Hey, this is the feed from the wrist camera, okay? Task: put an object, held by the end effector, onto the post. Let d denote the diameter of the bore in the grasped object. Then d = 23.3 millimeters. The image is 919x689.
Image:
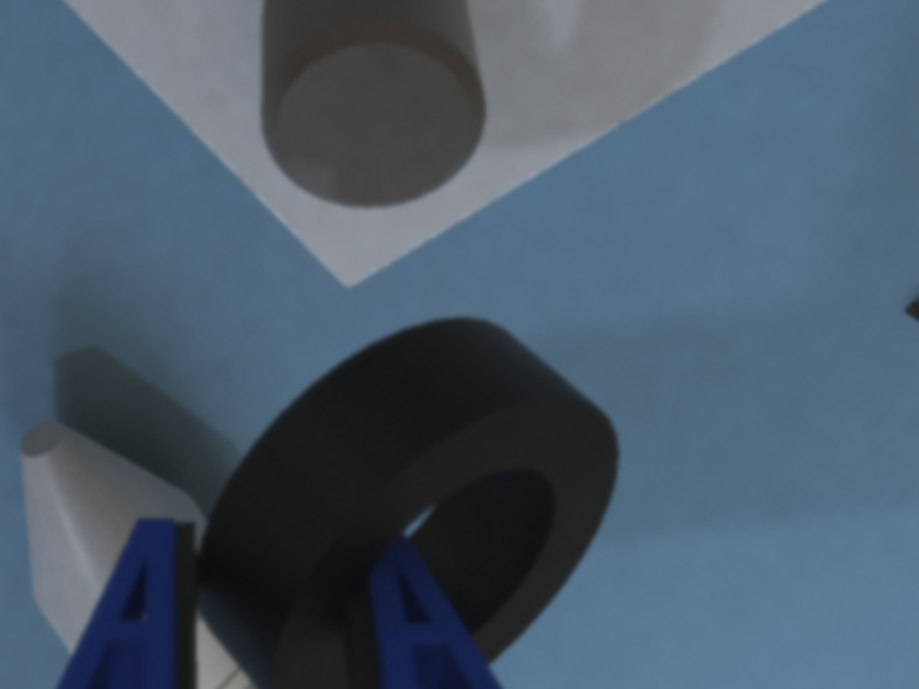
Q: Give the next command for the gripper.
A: Tilt the object's tail end 35.0° left and 7.7° to the near side, pivoting on its leading end. Shift the object 3.0 mm right and 17.3 mm to the near side. Then slide it straight on.

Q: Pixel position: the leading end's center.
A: (367, 489)

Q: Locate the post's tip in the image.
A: (373, 127)

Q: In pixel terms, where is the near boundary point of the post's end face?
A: (368, 43)

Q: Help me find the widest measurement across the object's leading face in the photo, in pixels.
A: 422 px

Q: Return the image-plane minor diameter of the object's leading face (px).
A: 213 px

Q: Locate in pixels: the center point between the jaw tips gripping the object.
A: (266, 538)

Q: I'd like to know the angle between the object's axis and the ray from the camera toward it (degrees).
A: 60.1°

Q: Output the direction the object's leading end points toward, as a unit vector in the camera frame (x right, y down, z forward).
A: [-0.54, -0.54, 0.64]

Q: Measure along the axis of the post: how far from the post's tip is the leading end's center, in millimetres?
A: 33.1 mm

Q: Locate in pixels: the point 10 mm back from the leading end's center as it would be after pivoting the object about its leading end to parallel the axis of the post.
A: (372, 572)

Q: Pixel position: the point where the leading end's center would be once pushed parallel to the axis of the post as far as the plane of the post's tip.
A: (354, 265)
